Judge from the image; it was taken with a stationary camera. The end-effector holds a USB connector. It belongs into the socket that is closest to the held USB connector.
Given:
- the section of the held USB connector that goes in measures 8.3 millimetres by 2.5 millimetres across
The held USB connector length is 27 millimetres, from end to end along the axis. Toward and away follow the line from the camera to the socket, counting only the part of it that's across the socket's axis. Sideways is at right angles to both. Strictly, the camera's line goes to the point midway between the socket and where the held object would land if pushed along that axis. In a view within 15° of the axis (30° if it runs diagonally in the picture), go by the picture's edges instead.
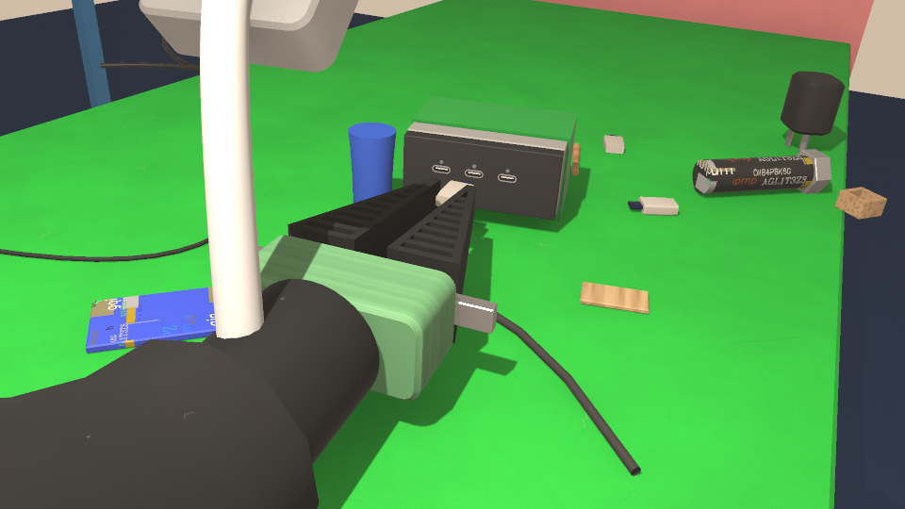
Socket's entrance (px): (473, 173)
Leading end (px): (466, 182)
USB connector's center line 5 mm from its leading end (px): (463, 186)
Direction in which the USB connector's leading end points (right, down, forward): [0.35, -0.43, 0.83]
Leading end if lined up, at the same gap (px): (467, 184)
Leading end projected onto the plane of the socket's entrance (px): (473, 171)
